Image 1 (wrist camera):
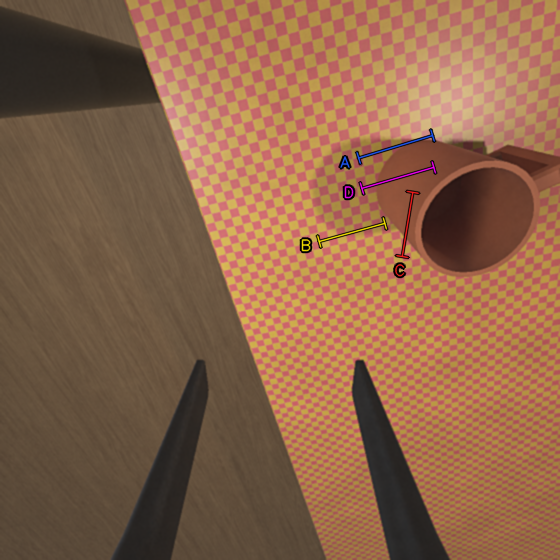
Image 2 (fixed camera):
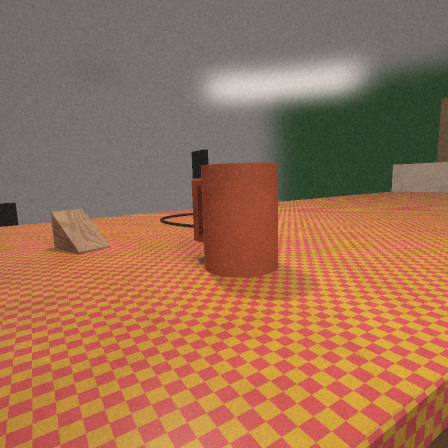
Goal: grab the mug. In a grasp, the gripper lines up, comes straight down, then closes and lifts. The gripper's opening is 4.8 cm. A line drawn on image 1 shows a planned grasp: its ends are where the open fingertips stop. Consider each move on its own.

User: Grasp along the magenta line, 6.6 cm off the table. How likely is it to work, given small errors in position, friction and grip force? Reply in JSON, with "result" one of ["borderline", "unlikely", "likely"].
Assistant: {"result": "unlikely"}

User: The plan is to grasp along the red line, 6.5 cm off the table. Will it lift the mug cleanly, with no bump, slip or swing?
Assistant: No
